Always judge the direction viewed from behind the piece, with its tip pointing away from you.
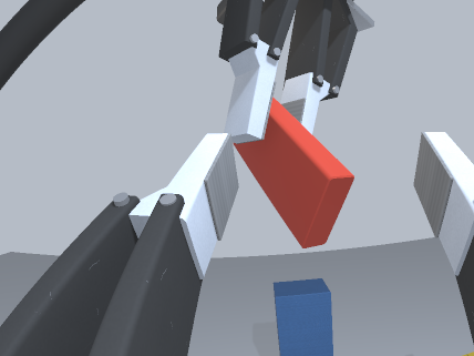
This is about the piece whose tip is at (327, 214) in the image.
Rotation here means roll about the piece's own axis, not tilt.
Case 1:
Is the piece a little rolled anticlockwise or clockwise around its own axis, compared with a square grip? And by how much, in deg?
20° clockwise
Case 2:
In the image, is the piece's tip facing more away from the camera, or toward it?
toward
